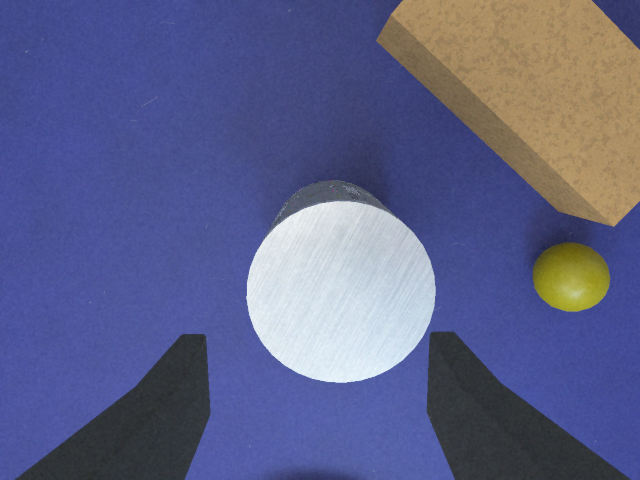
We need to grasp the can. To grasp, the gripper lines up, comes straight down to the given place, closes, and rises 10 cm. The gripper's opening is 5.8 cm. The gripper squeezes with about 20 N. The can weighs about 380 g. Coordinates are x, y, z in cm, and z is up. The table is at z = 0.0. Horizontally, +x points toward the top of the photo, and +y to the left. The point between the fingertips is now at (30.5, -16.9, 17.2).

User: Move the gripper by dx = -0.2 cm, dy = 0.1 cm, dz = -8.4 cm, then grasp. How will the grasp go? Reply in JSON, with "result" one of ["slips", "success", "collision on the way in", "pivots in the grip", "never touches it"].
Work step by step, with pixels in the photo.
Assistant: Open fingertips: (248, 288) and (381, 287)
Their height above the table: 8.8 cm
Way in: a finger hits the can at (406, 275).
Answer: {"result": "collision on the way in"}

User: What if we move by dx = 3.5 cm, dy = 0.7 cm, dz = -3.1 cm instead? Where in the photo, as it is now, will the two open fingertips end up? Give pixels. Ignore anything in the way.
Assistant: (201, 227) and (386, 225)

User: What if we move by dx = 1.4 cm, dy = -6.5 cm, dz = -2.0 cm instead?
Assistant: (437, 299) and (630, 298)

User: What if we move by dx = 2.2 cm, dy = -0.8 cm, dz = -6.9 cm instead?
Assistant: (265, 243) and (412, 241)

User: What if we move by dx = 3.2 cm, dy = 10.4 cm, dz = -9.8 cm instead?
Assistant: (21, 208) and (150, 206)

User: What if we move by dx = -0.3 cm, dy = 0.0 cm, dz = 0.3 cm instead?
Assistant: (205, 391) and (429, 388)

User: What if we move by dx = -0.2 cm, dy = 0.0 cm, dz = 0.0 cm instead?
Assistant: (208, 384) and (427, 382)
